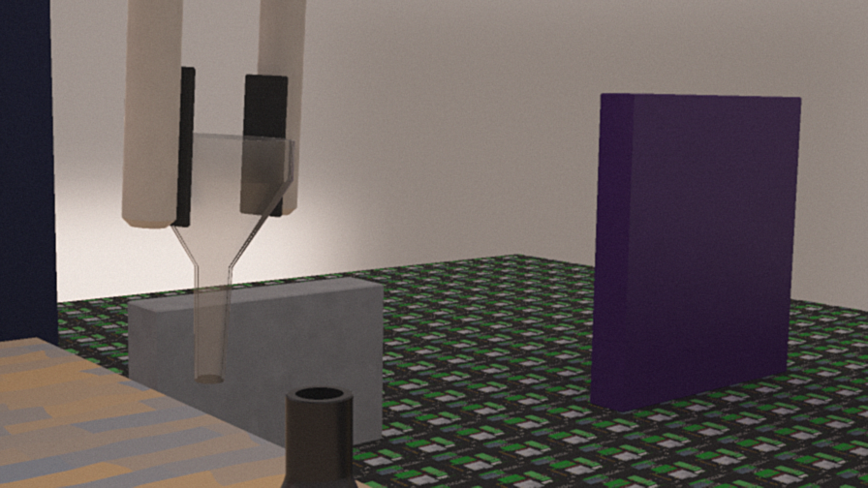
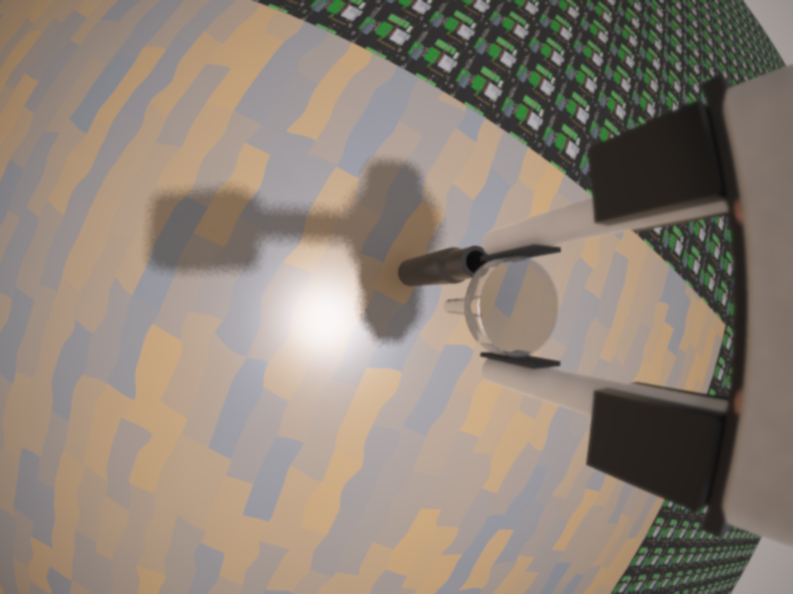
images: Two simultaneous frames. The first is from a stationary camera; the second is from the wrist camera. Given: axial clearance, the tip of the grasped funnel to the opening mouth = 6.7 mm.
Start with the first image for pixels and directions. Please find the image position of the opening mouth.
[319, 393]
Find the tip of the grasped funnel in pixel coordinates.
[209, 380]
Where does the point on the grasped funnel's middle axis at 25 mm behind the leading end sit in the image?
[213, 282]
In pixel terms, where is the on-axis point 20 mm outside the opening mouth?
[319, 319]
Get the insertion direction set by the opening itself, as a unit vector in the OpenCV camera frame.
[-0.02, 0.99, 0.12]
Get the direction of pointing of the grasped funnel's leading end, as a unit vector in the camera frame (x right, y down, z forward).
[-0.06, 0.99, 0.11]
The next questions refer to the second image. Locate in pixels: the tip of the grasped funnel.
[450, 306]
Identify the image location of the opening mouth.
[476, 261]
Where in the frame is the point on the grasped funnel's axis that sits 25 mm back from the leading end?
[474, 306]
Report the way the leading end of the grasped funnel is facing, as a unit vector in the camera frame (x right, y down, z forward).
[-0.30, 0.02, 0.95]
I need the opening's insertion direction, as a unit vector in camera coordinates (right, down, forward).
[-0.26, -0.01, 0.96]
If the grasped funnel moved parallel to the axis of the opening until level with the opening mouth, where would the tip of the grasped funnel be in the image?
[445, 305]
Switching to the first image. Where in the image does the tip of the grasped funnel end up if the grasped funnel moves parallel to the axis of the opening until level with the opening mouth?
[209, 406]
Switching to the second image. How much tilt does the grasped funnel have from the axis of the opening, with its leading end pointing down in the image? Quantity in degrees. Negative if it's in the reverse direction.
1.5
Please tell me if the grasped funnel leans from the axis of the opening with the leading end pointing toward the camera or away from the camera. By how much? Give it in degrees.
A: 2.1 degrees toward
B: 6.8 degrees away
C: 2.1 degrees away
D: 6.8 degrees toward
A
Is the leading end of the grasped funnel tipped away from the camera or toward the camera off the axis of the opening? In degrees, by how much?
2.1 degrees toward
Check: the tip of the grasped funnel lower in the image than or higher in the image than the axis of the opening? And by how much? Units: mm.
22.6 mm lower
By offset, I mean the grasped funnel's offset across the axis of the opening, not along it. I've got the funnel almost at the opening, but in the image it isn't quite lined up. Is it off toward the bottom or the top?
bottom
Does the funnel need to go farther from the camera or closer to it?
Farther from the camera, by 19.7 mm.
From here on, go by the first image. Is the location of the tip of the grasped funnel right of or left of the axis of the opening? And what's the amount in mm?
28.2 mm left
